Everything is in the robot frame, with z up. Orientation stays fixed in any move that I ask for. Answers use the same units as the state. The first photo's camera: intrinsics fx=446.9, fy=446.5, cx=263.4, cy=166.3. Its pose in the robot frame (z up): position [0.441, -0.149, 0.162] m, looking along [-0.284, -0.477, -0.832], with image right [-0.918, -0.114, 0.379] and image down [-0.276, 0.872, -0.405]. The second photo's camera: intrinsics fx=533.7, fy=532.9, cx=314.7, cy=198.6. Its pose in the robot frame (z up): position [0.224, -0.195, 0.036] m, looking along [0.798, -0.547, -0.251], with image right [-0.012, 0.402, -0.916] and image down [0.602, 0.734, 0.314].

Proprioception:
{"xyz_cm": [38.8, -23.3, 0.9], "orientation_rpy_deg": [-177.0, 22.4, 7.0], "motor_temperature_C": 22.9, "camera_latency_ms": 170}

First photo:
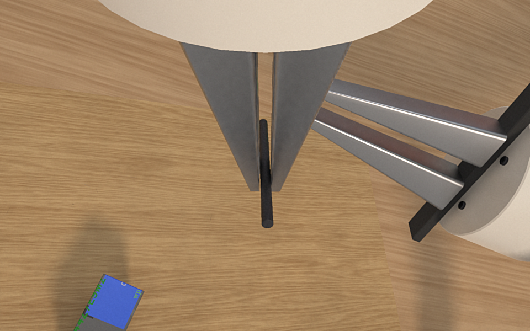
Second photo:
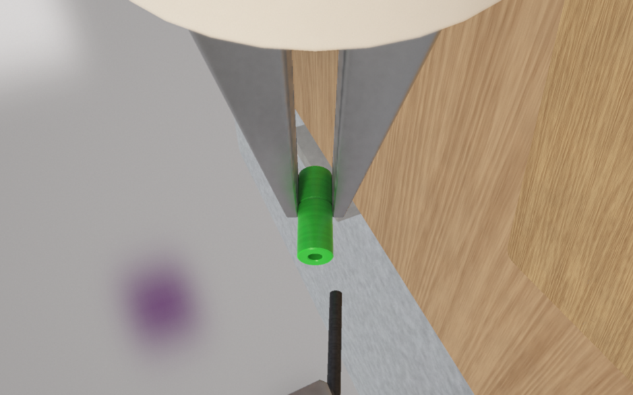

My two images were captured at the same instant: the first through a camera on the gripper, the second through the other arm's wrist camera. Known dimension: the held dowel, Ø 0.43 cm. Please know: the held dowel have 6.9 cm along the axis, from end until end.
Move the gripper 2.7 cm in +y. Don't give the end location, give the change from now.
[0.0, 2.7, 0.0]

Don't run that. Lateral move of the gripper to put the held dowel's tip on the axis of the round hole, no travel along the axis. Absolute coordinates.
[37.1, -23.5, 1.6]
